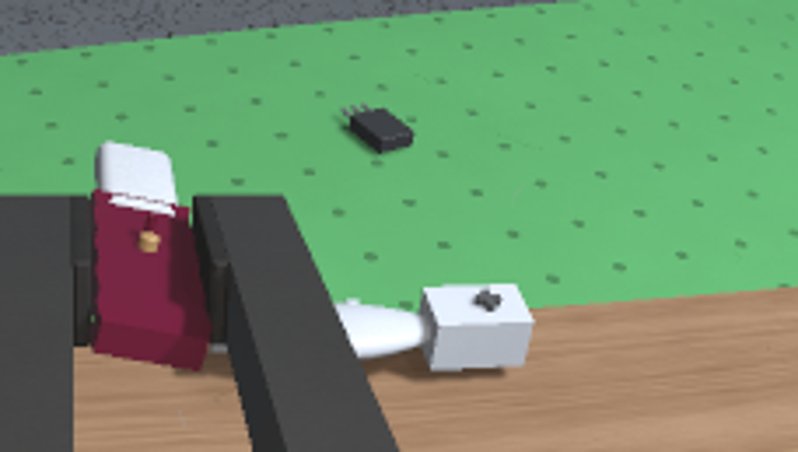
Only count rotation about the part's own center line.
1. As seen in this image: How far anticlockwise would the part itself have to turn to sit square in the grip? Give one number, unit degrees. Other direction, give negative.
12
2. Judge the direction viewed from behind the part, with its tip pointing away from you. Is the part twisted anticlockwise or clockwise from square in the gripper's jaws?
clockwise
